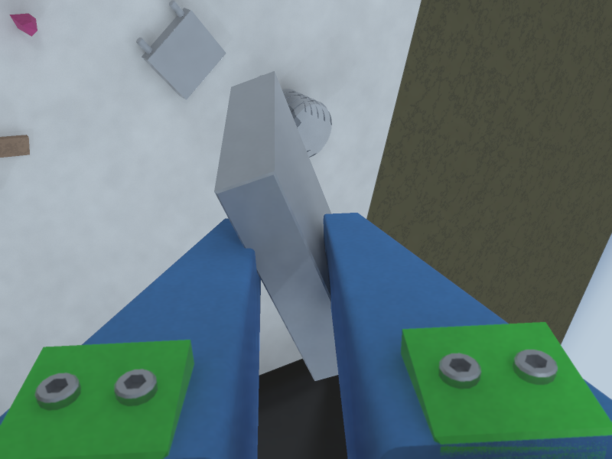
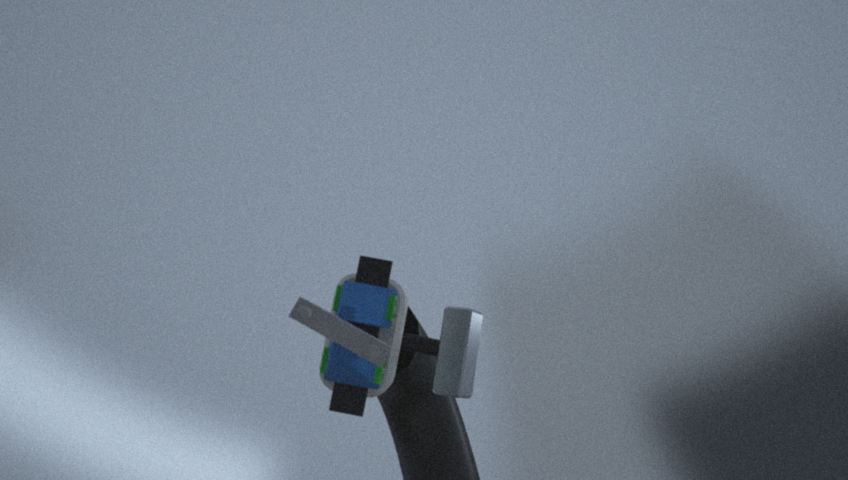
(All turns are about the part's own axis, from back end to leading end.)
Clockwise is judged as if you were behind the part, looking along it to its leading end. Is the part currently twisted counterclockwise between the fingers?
yes

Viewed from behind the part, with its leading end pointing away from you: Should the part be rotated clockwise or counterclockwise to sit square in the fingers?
clockwise

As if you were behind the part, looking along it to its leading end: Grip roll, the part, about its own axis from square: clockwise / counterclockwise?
counterclockwise
